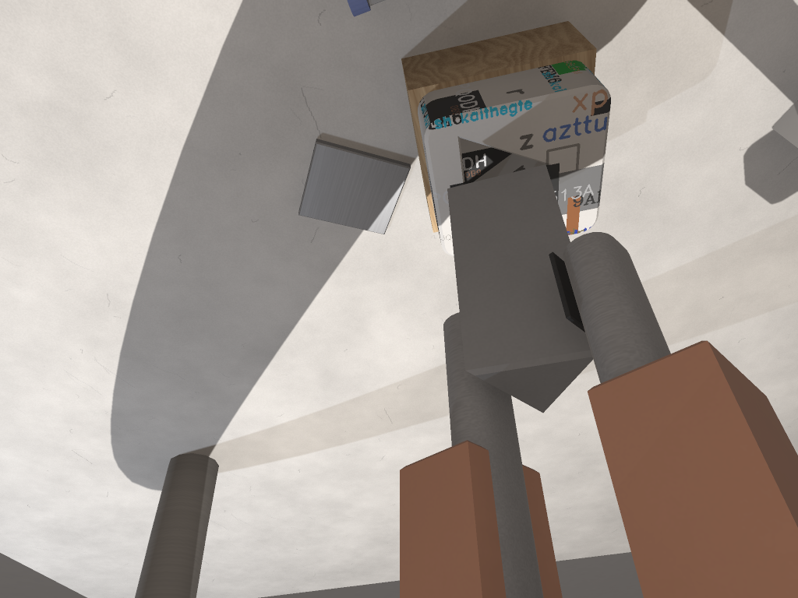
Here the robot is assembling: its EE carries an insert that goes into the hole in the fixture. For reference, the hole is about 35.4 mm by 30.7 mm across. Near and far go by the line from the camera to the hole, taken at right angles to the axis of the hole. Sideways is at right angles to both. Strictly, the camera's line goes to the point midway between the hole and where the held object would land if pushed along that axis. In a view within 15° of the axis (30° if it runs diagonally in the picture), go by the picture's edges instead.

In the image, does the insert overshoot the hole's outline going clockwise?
No.
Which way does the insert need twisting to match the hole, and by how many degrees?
Clockwise, 37°
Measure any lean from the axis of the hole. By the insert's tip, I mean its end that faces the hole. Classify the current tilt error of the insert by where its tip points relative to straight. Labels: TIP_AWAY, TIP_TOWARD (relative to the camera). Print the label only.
TIP_TOWARD
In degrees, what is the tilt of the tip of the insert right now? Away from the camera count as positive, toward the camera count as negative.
-3°
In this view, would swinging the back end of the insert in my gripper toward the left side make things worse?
Yes
